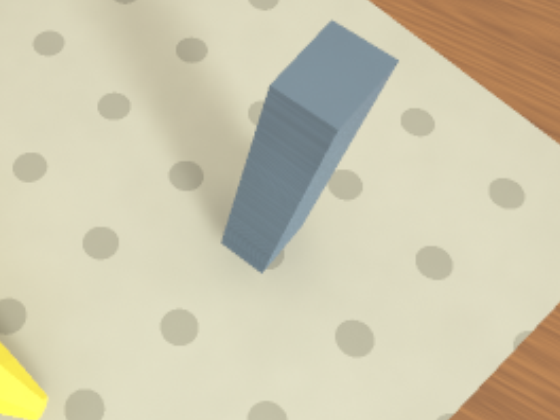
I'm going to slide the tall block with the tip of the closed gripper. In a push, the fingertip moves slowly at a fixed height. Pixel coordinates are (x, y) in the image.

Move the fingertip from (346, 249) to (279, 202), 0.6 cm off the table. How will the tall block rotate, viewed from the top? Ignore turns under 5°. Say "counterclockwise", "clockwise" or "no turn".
counterclockwise
